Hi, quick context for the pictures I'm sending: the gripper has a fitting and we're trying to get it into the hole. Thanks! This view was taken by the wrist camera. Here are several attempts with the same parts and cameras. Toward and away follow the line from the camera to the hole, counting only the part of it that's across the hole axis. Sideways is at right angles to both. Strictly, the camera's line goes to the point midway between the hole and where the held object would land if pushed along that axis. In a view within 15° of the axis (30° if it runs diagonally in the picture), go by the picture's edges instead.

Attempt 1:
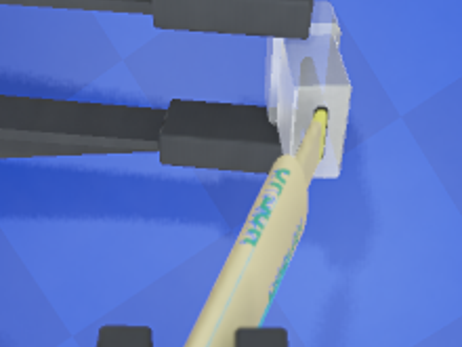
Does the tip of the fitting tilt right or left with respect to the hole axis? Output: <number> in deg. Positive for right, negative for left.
27
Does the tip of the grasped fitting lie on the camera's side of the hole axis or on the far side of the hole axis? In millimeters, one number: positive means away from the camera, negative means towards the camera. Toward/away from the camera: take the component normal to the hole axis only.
-1
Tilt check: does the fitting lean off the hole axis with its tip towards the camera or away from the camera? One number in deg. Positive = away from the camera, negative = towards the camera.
-3
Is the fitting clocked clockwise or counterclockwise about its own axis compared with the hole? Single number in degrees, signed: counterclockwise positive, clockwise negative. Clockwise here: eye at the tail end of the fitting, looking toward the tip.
1
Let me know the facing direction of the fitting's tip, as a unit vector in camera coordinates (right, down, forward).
[0.36, -0.80, 0.48]

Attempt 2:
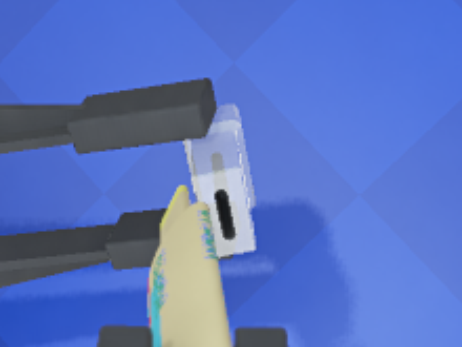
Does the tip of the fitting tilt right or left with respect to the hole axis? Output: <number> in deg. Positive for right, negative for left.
-2
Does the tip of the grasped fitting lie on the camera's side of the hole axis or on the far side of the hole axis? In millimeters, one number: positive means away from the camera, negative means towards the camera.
-3
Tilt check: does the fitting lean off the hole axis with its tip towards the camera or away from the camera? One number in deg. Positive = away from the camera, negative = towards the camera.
-1
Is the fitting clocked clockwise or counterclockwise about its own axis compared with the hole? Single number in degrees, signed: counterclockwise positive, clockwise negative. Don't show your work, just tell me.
-37
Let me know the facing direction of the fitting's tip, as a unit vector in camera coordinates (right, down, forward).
[-0.09, -0.62, 0.78]

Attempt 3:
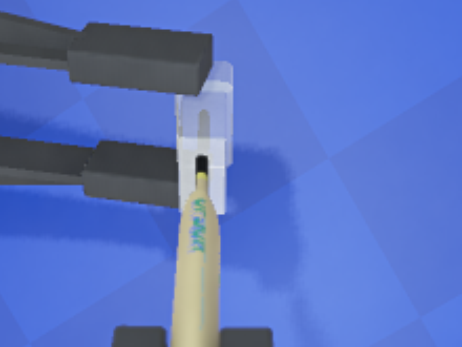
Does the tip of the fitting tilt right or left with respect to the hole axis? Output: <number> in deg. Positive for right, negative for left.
0
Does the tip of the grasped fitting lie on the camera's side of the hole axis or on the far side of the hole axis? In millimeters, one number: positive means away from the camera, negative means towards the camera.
-5
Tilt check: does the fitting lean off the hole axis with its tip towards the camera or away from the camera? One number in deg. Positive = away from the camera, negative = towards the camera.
5
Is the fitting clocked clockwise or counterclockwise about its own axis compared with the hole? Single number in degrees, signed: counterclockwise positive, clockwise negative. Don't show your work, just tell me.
0
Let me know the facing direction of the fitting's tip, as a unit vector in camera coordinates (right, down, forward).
[0.00, -0.66, 0.75]

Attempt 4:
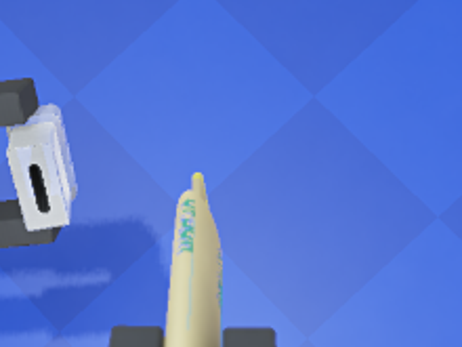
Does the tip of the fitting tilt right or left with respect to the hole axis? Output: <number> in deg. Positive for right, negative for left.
10
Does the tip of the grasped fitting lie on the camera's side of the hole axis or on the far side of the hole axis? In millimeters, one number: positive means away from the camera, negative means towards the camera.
-3
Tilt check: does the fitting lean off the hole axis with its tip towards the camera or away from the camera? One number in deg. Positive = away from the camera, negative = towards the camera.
-9
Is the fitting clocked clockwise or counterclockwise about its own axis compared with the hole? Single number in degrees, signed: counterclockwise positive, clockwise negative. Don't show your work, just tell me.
3
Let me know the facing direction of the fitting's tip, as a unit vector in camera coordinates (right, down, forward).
[0.00, -0.66, 0.75]

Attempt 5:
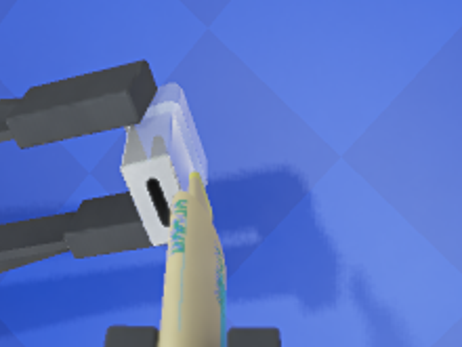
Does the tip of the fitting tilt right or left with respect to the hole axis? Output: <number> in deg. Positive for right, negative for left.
0
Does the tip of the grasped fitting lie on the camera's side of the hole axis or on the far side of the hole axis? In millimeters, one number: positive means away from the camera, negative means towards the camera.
-3
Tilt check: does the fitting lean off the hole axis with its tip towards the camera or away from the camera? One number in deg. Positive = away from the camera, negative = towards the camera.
0
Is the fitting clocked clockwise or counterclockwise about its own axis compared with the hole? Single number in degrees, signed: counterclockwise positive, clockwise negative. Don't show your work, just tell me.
-1
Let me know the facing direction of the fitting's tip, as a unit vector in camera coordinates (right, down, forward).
[0.00, -0.66, 0.75]

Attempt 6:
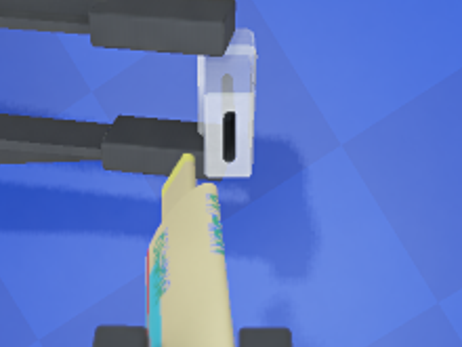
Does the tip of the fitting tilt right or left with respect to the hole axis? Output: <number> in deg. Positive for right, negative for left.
-3
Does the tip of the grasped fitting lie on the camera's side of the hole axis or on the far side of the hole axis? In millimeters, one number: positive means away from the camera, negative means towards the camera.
0
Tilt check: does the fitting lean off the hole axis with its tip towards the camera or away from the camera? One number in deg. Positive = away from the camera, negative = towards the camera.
-3
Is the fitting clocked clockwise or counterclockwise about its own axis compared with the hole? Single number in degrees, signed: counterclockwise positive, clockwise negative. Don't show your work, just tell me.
-31
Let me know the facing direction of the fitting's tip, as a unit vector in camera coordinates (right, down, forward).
[-0.07, -0.72, 0.69]

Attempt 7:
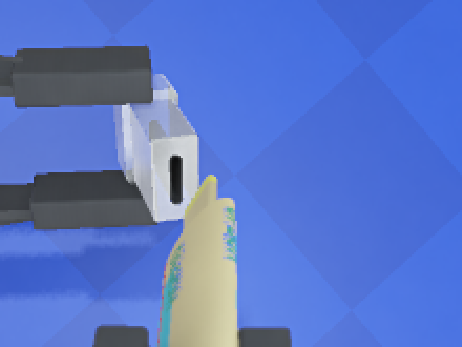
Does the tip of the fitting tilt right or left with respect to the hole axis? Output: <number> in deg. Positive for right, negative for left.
16
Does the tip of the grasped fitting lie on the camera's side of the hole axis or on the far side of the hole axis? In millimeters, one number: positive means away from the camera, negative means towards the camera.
-1
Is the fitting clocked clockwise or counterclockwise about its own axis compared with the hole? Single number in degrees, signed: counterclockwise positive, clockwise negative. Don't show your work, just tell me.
-31
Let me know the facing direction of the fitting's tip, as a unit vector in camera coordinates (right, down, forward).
[0.00, -0.66, 0.75]

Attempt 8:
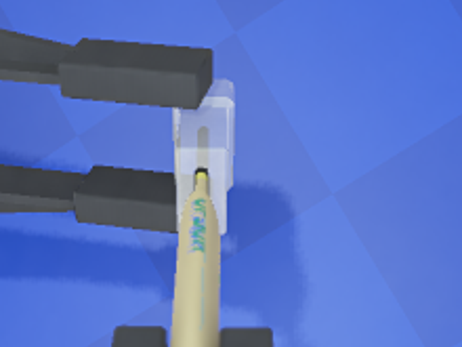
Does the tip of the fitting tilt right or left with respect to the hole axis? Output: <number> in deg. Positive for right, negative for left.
0
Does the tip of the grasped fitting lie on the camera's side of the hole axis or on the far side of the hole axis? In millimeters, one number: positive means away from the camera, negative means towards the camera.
0
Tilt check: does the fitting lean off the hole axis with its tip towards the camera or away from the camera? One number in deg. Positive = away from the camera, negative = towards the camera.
0
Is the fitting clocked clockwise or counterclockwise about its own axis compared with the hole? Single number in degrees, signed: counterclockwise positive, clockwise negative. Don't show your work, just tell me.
0
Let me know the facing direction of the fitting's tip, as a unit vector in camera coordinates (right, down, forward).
[0.00, -0.66, 0.75]
